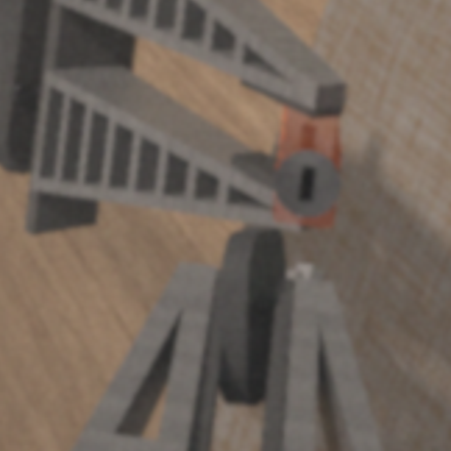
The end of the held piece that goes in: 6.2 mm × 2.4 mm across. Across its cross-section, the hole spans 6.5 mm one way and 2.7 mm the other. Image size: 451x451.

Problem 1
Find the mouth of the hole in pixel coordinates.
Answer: (307,183)
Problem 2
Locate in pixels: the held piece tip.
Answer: (316,277)
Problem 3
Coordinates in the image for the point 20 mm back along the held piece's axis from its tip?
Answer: (285,294)
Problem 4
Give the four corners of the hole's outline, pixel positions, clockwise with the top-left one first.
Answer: (302,165), (316,167), (312,202), (298,200)
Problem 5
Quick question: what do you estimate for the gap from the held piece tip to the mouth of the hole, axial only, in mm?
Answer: 25.8 mm
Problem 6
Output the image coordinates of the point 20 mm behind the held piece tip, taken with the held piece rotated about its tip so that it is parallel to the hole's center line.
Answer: (317,341)
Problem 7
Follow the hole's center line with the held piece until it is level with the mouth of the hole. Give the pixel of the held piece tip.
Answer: (315,214)
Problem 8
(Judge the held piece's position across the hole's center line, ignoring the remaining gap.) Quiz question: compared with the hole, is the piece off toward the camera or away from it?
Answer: Away from it
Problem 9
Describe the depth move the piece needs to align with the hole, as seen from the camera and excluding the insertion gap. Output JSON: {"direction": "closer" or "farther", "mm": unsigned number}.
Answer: {"direction": "closer", "mm": 5.5}
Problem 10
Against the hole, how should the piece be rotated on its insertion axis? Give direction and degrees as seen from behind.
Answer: Clockwise 8.4°
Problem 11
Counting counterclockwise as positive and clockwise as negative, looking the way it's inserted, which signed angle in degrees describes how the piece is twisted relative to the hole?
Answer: 8.4°
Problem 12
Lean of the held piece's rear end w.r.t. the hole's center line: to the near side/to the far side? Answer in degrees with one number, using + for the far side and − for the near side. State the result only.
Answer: -17.2
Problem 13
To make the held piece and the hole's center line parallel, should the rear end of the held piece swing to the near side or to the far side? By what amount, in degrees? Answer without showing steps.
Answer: Far side, 17.2°
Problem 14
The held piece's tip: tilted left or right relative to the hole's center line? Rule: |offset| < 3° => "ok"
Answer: Right
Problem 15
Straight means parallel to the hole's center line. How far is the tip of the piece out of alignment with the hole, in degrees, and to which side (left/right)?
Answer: 12.7 degrees, right
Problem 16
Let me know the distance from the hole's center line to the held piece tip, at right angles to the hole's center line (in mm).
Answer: 5.7 mm
